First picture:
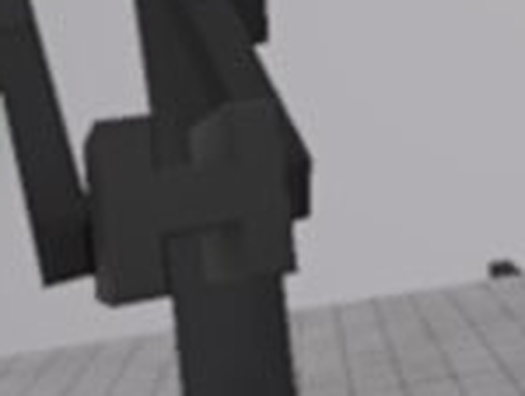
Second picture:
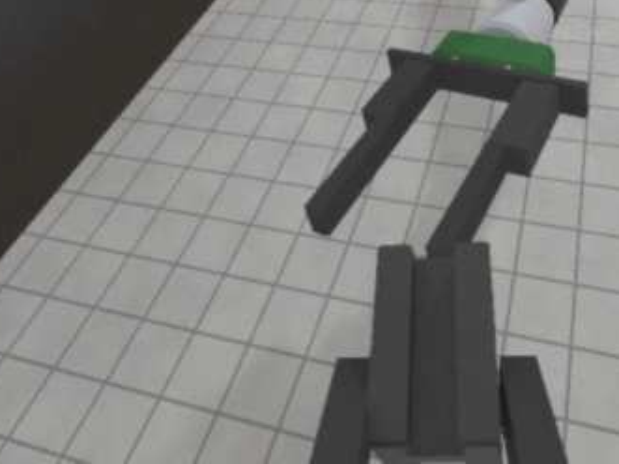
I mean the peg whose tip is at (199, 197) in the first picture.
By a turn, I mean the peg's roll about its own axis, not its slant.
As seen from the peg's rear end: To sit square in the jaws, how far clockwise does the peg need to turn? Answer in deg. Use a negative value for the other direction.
5
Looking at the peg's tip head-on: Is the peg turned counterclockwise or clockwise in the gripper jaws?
Clockwise
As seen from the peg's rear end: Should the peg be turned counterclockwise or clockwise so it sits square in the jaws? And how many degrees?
5 degrees clockwise
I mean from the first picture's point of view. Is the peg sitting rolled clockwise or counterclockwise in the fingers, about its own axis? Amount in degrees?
5 degrees clockwise
